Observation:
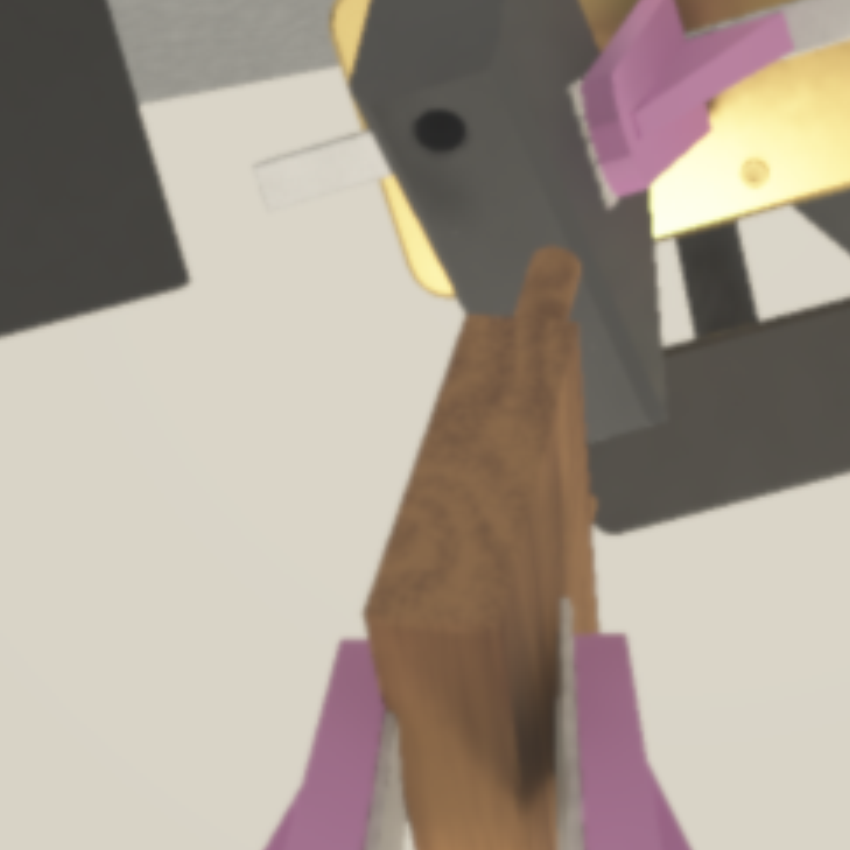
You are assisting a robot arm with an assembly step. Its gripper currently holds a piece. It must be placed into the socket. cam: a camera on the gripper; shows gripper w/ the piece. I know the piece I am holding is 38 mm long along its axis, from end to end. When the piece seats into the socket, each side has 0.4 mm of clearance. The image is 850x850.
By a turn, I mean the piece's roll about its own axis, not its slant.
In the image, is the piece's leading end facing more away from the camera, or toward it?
away
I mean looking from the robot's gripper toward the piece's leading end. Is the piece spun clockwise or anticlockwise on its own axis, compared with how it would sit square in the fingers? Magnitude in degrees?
5° anticlockwise
